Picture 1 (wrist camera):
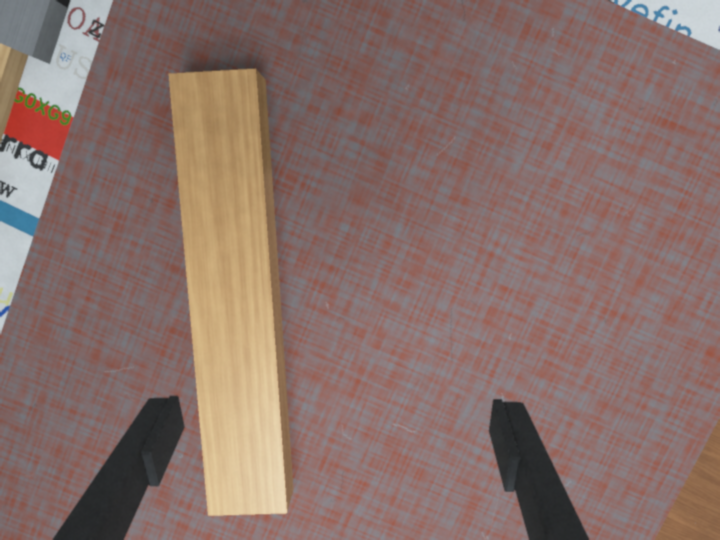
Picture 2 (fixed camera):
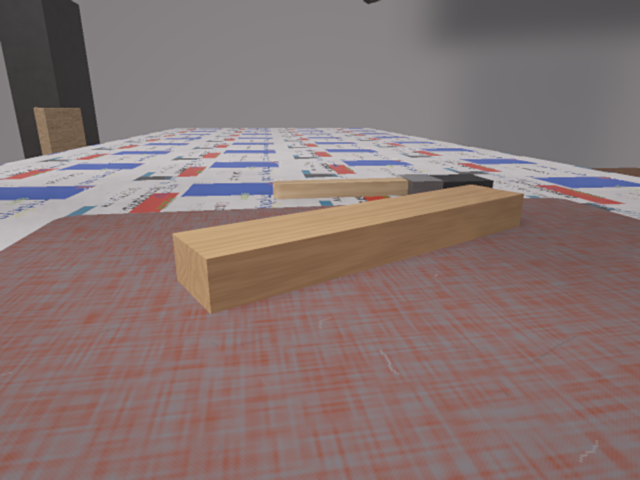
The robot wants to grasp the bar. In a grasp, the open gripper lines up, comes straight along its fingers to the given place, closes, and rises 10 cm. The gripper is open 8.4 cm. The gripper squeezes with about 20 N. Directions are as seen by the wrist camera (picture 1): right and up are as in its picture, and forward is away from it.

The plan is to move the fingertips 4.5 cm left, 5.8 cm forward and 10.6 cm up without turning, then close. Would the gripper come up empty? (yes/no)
yes
